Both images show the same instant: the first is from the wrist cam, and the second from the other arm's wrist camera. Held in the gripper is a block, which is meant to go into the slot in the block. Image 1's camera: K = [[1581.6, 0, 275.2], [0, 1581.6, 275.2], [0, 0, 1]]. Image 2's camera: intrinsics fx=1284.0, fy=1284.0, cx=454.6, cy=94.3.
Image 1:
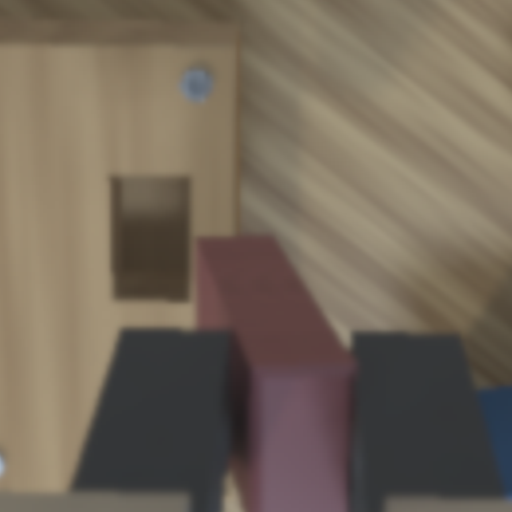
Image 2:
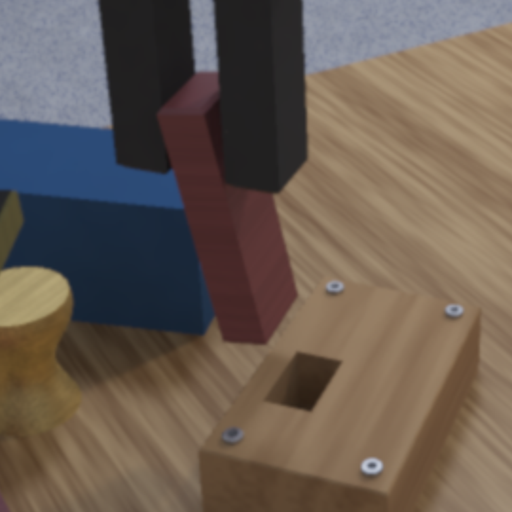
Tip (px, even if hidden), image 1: (232, 298)
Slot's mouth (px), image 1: (150, 239)
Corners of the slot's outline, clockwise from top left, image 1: (109, 174), (191, 175), (191, 302), (111, 301)
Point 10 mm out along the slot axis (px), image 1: (144, 260)
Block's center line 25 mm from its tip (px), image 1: (257, 351)
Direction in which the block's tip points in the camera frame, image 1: [-0.15, -0.25, 0.96]
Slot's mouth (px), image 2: (303, 380)
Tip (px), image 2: (262, 321)
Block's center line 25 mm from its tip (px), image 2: (237, 231)
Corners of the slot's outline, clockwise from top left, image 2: (296, 351), (343, 361), (311, 412), (262, 401)
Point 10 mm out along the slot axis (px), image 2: (302, 344)
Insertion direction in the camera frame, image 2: [-0.02, 0.90, 0.43]
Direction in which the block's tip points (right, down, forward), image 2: [0.15, 0.88, 0.45]
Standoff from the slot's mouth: 10 mm
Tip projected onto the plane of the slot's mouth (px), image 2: (264, 356)
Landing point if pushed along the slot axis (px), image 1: (235, 275)

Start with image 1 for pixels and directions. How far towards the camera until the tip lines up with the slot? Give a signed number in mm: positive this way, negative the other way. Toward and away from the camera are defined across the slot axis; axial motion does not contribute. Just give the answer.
+3

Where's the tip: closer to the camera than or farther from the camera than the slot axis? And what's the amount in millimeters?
3 mm farther

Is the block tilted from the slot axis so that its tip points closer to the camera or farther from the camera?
Farther

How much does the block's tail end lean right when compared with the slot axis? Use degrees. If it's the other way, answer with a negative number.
+8

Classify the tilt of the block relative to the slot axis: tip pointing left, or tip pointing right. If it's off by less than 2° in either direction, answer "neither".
Left

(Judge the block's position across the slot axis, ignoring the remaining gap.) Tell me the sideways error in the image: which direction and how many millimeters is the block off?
Right, 13 mm

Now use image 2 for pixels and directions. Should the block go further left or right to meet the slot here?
right

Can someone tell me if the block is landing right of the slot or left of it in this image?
It's landing left of it.
